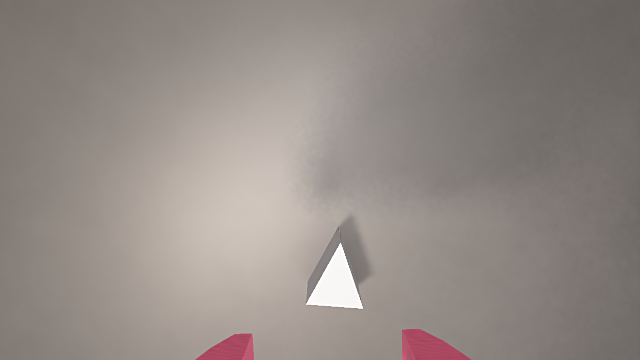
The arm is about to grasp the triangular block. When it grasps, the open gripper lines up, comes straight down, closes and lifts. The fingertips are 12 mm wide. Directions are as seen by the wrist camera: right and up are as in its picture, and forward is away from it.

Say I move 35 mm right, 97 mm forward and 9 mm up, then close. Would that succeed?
No.

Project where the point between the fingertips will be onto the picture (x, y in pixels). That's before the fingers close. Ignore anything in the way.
(381, 264)
